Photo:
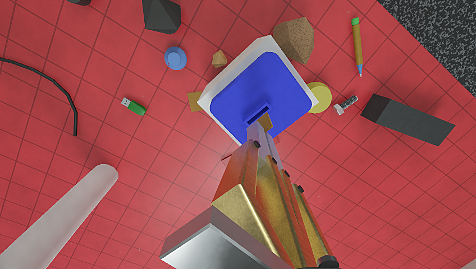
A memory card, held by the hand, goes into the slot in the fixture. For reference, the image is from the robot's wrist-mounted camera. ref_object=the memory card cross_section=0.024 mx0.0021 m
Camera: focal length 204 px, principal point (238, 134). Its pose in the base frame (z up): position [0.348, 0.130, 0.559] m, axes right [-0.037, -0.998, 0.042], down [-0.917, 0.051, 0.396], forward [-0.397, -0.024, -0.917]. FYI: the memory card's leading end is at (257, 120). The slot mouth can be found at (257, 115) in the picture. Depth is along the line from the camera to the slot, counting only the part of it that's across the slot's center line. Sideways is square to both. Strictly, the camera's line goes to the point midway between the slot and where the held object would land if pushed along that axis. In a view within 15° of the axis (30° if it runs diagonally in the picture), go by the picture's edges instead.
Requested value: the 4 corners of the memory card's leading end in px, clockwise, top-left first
(247, 127), (266, 111), (268, 113), (249, 128)
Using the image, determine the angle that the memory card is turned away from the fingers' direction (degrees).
0°
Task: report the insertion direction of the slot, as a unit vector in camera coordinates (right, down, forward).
[-0.04, -0.40, 0.92]
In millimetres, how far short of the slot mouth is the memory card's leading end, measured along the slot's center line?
Can't tell exactly from this far: probably 7 to 29 mm. A closer look would help.
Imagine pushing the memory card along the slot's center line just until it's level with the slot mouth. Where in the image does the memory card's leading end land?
(256, 116)
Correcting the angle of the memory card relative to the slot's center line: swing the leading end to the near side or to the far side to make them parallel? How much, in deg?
Can't tell exactly from this view: somewhere between 7° to the near side and 23° to the far side. A closer look or another angle would help.
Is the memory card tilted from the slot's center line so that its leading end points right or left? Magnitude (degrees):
Unclear from this view: somewhere between 7° left and 22° right. A closer look or another angle would help.
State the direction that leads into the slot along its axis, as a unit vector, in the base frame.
[0.00, 0.00, -1.00]
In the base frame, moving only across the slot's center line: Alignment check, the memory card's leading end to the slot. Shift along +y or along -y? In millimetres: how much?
-y, 1.5 mm
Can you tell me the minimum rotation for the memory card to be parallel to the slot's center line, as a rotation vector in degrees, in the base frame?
[3, 3, 0]
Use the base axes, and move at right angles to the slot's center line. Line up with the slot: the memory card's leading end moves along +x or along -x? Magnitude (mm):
+x, 1.3 mm
